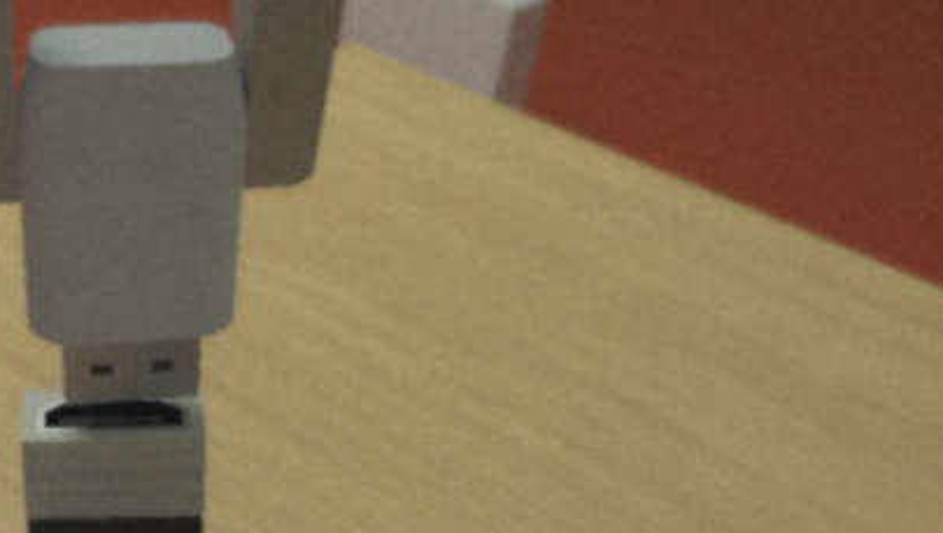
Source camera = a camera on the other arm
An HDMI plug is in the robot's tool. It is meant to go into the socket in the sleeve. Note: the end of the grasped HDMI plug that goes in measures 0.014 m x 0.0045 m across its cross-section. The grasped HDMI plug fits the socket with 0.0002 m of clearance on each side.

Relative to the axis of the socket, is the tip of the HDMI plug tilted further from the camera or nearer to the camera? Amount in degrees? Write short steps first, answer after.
If it were straight, the HDMI plug would be seen about 57° from end-on
It's seen about 54° from end-on
Its tail end leans 57 - 54 = 3° nearer to the camera, so its tip points further from the camera
Answer: further, 3°
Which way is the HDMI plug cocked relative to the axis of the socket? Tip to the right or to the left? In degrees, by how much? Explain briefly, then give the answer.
Tip at [129, 389]
30 mm back along its center line: [131, 117]
If it were straight, that would be at [126, 111]
The difference has a component of 4.3 px to the right
At about 11.05 px/mm, that's 4.3 / 11.05 = 0.4 mm
Its tail end leans asin(0.4 / 30) = 1° that way, so its tip points to the left
Answer: left, 1°
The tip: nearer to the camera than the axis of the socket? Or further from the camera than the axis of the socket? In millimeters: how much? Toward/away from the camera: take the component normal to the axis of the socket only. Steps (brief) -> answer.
Tip at [129, 389], socket at [113, 414]
Gap along the axis ≈ 1.8 mm
Pushed straight in, it lands at [129, 403]
Its miss has a component of 10.5 px further from the camera
Scale that way ≈ 5.37 px/mm
Offset = 10.5 / 5.37 = 2.0 mm
Answer: further, 2.0 mm
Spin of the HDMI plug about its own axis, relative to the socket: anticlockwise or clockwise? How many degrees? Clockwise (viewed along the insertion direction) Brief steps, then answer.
Across its tip, its midline runs from [62, 393] to [195, 384]
Matched to the socket, that would run from [62, 389] to [196, 389]
So it's rolled about 6° anticlockwise
Answer: anticlockwise, 6°
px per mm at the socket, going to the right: 9.6
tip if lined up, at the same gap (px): [113, 399]
